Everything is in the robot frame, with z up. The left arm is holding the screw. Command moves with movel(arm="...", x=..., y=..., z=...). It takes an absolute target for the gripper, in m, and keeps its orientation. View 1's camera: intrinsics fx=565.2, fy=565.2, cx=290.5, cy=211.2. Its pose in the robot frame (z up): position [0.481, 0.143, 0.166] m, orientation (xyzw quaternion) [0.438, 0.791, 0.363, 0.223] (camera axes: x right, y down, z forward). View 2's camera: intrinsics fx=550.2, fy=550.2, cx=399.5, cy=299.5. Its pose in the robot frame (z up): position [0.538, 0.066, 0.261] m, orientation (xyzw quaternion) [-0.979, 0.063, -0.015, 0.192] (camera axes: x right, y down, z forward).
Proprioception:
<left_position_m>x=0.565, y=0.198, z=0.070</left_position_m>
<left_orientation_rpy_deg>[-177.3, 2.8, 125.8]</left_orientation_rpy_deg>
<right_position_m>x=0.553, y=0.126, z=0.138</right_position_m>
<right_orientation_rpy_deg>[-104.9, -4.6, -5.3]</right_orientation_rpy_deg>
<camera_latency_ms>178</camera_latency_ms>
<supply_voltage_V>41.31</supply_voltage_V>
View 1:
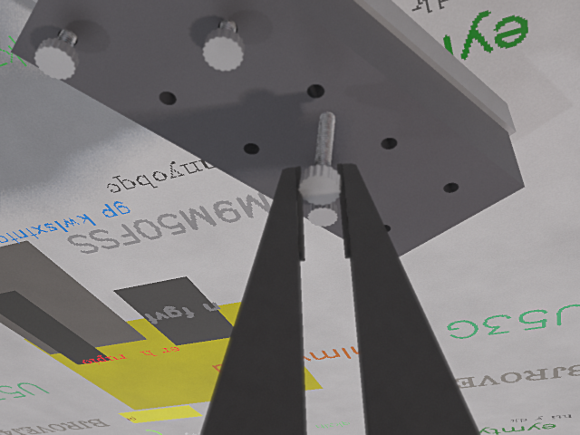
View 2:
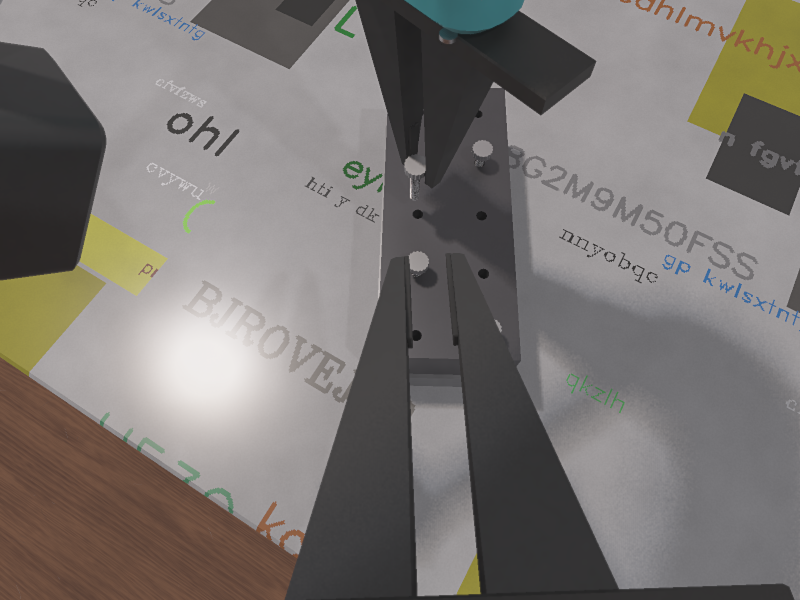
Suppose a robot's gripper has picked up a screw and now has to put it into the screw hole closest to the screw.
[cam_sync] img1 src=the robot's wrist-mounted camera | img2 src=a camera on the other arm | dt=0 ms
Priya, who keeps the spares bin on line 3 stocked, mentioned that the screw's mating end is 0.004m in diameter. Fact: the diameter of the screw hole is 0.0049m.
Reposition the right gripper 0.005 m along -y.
movel(arm="right", x=0.553, y=0.121, z=0.138)
